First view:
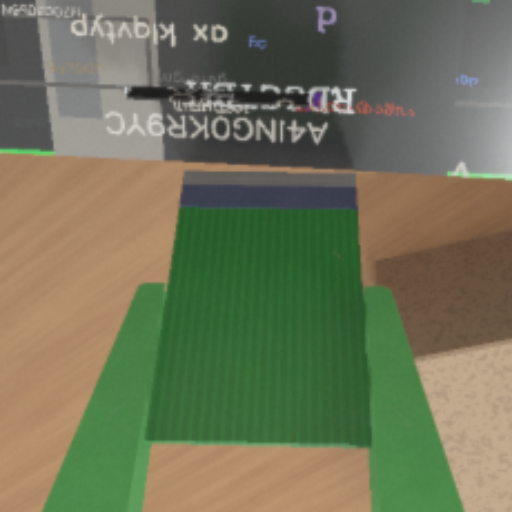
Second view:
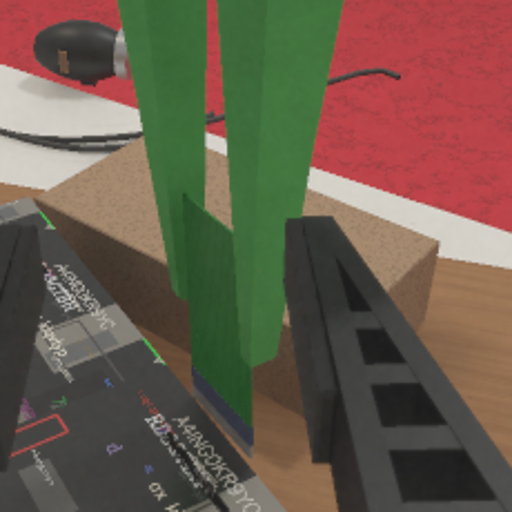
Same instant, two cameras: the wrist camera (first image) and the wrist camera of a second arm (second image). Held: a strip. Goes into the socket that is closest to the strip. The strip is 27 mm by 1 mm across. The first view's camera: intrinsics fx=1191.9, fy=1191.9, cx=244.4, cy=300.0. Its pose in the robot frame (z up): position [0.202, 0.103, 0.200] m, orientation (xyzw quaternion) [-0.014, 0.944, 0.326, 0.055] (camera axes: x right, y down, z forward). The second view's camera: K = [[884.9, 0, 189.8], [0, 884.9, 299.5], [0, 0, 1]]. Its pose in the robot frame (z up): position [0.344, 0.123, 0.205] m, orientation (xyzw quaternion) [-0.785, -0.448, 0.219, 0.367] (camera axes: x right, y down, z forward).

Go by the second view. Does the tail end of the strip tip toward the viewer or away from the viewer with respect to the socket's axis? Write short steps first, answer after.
If it were straight, the strip would be seen about 43° from end-on
It's seen about 46° from end-on
Its tail end leans 46 - 43 = 3° away from the viewer, so its tip points toward the viewer
So: Away
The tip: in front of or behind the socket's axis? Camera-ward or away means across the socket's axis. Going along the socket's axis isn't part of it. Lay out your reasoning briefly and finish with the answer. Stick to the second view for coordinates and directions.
The second view: tip at [222, 425], socket at [194, 470]
The first view: tip at [269, 174], socket at [217, 96]
Let g be the gap along the axis, d the offset away from the second view's camera, and s the offset to the right in the second view
s ≈ 6.7 mm
In the second view it looks 11.0 mm out along the axis: 0.64 g + 0.77 d - 0.02 s = 11.0
In the first view it looks 11.2 mm across the axis (right is positive): 0.96 d - 0.28 s = 11.2
Solving: g = 1.0 mm, d = 13.6 mm
So: Behind
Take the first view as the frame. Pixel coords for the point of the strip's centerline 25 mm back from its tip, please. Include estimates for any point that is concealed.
[265, 270]
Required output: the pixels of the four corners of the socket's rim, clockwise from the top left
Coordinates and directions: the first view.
[126, 86], [308, 95], [308, 106], [127, 97]
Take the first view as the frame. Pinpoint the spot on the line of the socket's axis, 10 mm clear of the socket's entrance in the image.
[208, 129]
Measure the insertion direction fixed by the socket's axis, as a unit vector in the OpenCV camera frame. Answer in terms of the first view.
[0.11, -0.61, 0.78]
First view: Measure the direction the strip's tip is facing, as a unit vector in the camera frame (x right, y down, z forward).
[0.04, -0.62, 0.78]
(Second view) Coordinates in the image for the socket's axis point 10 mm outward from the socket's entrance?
[194, 442]
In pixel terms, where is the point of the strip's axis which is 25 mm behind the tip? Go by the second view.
[219, 346]
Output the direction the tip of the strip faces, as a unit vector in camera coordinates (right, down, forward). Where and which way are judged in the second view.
[0.04, 0.81, 0.58]
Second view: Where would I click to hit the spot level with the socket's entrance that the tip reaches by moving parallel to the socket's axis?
[221, 428]
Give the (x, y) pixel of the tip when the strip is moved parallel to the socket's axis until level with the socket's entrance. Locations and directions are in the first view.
[270, 170]
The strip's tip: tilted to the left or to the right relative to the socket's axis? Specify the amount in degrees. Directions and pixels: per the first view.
Left, 4°
